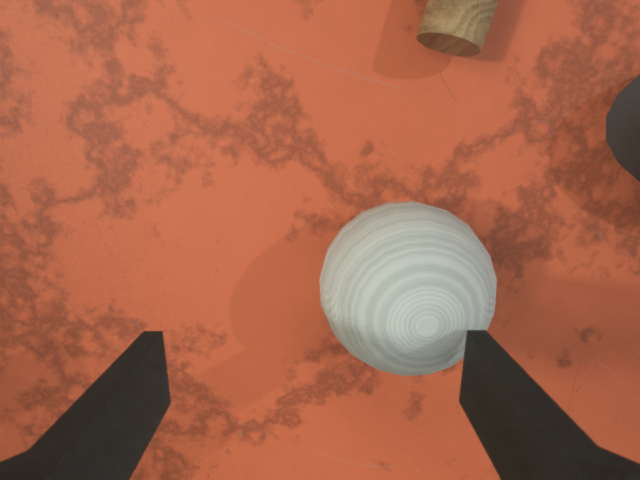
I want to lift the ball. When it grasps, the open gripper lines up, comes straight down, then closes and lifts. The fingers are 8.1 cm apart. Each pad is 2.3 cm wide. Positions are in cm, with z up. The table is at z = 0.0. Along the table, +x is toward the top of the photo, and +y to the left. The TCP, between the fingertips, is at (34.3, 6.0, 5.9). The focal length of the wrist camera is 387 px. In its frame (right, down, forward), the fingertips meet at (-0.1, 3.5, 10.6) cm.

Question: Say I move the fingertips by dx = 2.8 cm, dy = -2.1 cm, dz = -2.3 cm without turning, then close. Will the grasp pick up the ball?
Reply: Yes

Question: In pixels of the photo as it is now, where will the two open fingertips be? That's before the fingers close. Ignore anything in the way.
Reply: (254, 247) and (511, 247)

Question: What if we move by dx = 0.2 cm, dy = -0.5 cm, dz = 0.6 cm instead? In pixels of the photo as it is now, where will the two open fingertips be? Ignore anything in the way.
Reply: (175, 374) and (490, 373)
